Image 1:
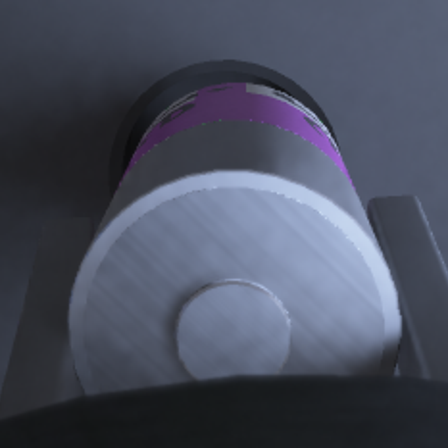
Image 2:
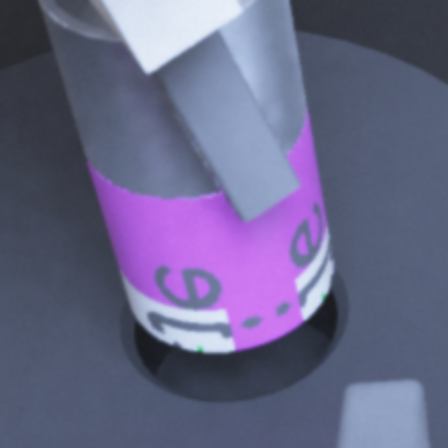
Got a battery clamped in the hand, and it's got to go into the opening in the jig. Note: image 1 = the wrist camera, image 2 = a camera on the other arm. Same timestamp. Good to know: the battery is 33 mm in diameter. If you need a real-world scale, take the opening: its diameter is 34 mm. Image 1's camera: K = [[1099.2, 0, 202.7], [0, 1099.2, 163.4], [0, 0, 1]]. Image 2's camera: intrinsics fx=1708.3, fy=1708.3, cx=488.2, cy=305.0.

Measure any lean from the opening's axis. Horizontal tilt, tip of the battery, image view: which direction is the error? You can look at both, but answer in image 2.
Right

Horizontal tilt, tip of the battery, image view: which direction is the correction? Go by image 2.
Left

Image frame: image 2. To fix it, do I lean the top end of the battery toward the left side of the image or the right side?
Right side

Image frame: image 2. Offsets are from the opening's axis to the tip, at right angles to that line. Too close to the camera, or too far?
Too close.
